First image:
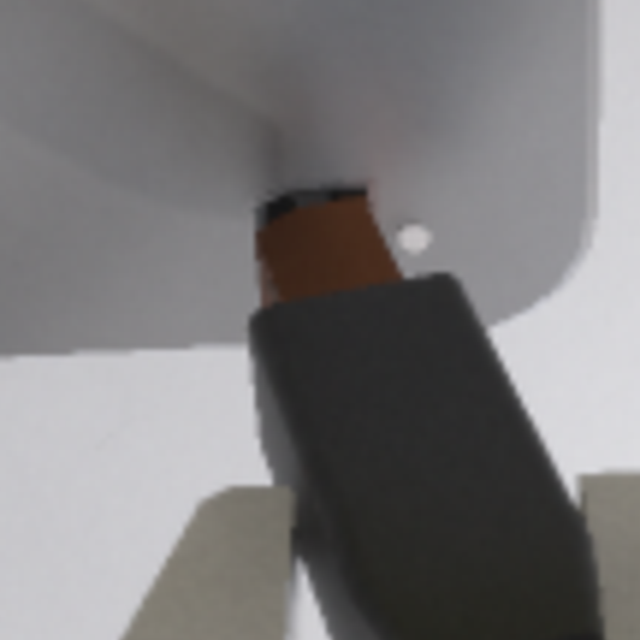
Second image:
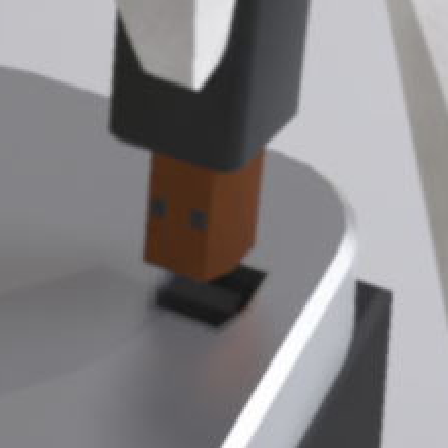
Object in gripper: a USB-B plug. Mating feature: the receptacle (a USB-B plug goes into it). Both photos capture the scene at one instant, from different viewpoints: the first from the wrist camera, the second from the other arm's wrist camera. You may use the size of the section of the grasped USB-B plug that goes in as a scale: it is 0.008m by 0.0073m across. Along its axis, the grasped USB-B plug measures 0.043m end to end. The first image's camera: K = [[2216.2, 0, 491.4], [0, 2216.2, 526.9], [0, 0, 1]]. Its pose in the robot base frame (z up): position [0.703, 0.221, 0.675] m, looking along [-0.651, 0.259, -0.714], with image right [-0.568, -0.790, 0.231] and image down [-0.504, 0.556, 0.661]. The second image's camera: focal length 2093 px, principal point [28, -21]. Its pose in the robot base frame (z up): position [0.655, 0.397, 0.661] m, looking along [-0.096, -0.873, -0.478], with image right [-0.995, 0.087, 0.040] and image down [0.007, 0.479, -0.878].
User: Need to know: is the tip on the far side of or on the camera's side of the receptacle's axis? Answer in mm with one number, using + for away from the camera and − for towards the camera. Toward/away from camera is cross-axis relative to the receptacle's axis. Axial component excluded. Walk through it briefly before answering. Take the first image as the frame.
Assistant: The first image: tip at [311, 256], receptacle at [314, 240]
The second image: tip at [192, 254], receptacle at [204, 286]
Let g be the gap along the axis, d the offset away from the first image's camera, and s the offset to the right in the first image
s ≈ -0.2 mm
In the first image it looks 1.0 mm out along the axis: 0.58 g + 0.81 d = 1.0
In the second image it looks 2.7 mm out along the axis: 0.69 g - 0.37 d + 0.62 s = 2.7
Solving: g = 3.4 mm, d = -1.2 mm
So: -1.2
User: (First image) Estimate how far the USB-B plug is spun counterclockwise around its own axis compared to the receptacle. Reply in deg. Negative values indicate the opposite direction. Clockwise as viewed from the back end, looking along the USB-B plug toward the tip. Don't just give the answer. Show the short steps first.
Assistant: Across its tip, its midline runs from [256, 266] to [366, 246]
Matched to the receptacle, that would run from [256, 267] to [366, 245]
So it's rolled about 1° clockwise
So: -1
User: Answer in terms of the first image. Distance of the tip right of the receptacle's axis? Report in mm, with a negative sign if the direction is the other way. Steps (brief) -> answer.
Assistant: Tip at [311, 256], receptacle at [314, 240]
Gap along the axis ≈ 3.4 mm
Pushed straight in, it lands at [312, 225]
Its miss has a component of 2.5 px left
Scale that way ≈ 15.25 px/mm
Offset = 2.5 / 15.25 = 0.2 mm
So: -0.2
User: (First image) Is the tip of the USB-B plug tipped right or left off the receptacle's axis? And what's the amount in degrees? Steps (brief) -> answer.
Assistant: Tip at [311, 256]
30 mm back along its center line: [439, 551]
If it were straight, that would be at [303, 582]
The difference has a component of 134.9 px right
At about 18.31 px/mm, that's 134.9 / 18.31 = 7.4 mm
Its back end leans asin(7.4 / 30) = 14° that way, so its tip points left
So: left, 14 degrees
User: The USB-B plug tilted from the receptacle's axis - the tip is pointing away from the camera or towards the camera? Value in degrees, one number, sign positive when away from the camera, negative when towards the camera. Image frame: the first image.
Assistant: 3
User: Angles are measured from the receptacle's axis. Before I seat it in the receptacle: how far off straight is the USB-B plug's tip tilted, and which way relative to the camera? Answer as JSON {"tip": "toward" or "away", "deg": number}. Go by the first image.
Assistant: {"tip": "away", "deg": 3}
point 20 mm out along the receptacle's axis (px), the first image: [310, 438]
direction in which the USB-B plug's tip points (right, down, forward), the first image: [-0.29, -0.63, 0.72]
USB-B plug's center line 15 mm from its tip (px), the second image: [206, 93]
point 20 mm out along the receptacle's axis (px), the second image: [205, 107]
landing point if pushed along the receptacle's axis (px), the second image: [192, 282]
